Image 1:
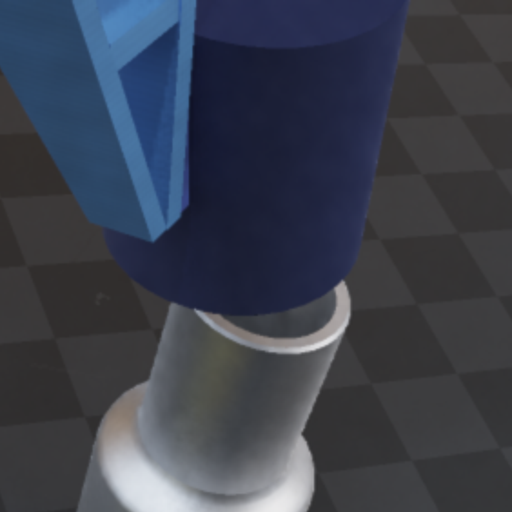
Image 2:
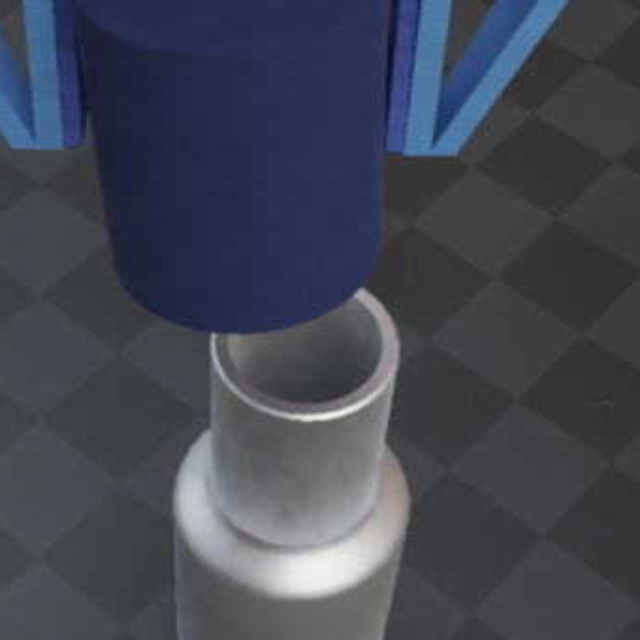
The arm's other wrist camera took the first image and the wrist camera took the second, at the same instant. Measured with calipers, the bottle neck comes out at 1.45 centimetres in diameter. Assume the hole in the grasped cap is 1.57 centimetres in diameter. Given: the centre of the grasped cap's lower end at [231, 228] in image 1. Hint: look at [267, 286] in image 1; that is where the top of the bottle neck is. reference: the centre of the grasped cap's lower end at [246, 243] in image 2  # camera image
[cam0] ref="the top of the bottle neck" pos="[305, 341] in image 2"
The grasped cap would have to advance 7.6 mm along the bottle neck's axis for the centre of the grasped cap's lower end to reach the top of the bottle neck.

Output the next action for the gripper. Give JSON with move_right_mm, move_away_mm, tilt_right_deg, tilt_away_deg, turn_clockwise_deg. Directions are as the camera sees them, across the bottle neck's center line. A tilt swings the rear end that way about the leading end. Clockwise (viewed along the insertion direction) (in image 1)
{"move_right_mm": 4.2, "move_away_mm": 3.7, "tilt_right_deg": 9, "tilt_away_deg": 2, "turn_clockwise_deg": 0}
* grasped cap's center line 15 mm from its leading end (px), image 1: [250, 58]
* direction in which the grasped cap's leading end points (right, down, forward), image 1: [-0.06, 0.62, 0.78]
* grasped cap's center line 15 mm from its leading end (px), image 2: [234, 66]
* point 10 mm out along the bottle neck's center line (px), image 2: [313, 252]
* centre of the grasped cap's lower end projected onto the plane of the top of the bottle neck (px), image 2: [243, 309]
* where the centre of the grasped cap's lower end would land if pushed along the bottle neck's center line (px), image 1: [209, 299]

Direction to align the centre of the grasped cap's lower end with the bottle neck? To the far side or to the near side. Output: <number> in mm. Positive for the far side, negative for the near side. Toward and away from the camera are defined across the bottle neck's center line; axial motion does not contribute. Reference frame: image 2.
-2.8

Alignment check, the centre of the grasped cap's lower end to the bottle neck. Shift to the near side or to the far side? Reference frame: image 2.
near side

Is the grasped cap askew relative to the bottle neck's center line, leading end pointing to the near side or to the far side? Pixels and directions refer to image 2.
near side

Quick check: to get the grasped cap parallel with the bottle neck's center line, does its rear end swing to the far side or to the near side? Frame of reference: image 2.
near side
